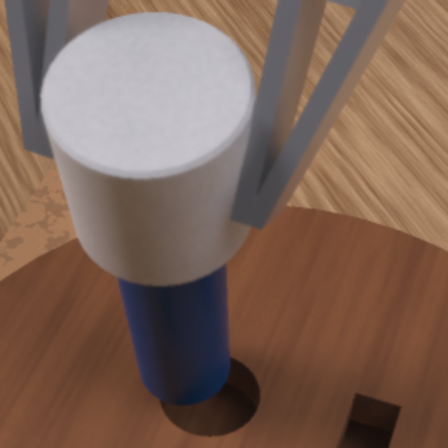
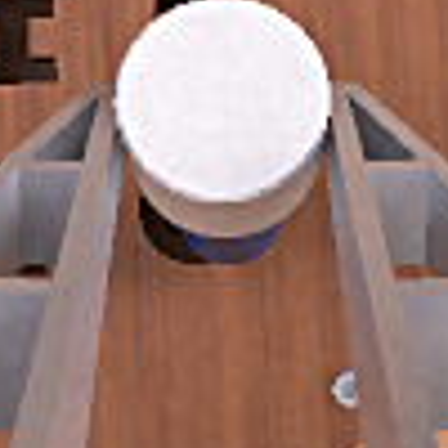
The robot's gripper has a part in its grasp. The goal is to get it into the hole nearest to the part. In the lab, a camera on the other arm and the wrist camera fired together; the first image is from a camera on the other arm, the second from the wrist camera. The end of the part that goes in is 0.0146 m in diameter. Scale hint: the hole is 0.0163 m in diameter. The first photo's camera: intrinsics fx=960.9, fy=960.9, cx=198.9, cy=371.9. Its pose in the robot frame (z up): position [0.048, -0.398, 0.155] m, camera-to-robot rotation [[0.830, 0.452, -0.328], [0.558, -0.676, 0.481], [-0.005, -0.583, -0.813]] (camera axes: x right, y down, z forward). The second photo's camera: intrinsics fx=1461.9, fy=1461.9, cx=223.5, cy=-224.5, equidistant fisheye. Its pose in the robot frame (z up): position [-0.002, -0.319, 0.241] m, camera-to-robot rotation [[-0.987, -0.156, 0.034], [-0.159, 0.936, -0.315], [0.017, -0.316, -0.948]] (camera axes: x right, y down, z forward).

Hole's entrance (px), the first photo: (209, 393)
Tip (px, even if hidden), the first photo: (184, 367)
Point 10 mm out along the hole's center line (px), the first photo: (210, 356)
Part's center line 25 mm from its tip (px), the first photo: (174, 286)
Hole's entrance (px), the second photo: (195, 208)
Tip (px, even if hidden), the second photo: (230, 216)
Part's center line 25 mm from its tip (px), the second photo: (227, 179)
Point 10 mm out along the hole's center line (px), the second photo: (195, 206)
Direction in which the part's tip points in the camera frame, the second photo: [0.02, 0.47, 0.88]
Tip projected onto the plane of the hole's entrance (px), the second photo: (229, 217)
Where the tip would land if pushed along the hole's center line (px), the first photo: (185, 377)
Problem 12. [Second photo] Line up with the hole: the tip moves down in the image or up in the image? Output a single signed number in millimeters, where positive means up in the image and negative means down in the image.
1.2
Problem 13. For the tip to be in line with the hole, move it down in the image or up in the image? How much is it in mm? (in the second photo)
1.2 mm up
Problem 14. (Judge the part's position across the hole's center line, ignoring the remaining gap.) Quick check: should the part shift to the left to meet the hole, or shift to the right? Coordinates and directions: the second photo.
It should shift to the left.
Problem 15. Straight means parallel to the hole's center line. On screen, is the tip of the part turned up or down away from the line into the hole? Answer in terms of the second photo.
down
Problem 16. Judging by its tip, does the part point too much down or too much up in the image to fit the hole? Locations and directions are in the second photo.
down
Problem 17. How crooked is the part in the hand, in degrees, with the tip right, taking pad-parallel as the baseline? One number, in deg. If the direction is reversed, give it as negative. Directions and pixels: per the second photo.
1
